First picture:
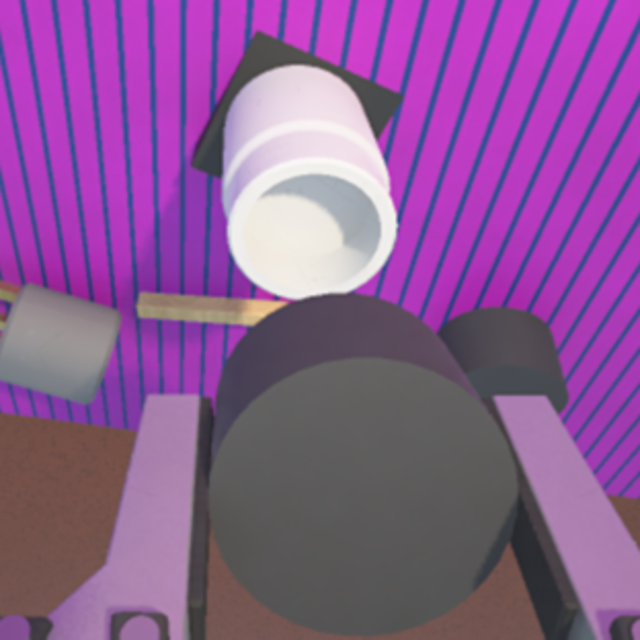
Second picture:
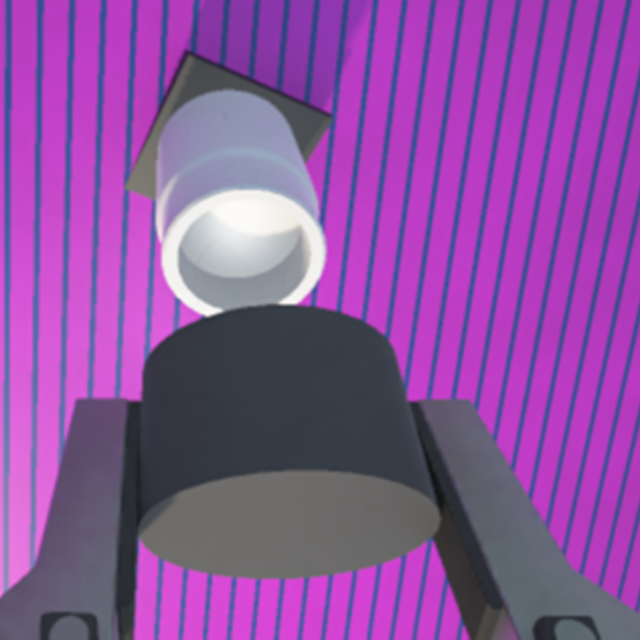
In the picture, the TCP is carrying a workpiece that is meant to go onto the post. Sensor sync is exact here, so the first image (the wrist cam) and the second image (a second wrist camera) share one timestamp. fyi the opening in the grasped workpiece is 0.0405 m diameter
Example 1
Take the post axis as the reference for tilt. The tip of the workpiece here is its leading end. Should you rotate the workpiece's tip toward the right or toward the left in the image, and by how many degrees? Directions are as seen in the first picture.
Toward the right, 3°
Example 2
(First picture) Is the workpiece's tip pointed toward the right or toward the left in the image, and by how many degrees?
Toward the left, 3°
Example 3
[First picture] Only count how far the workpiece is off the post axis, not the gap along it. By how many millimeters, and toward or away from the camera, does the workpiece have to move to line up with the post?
7.1 mm toward the camera.
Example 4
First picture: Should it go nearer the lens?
Yes
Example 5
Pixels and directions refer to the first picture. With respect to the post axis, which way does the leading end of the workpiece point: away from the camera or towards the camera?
away
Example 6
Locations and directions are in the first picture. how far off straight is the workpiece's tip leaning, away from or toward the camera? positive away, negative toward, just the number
+17°
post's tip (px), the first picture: (312, 234)
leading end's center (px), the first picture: (338, 409)
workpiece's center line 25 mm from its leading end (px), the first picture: (361, 497)
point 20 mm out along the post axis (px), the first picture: (320, 286)
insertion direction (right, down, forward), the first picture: [0.01, -0.45, 0.89]
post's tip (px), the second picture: (243, 258)
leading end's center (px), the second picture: (267, 376)
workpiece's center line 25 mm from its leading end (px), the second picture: (285, 525)
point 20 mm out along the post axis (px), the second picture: (252, 311)
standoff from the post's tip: 47.1 mm
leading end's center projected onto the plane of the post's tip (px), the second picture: (242, 234)
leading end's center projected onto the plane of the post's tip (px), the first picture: (313, 259)
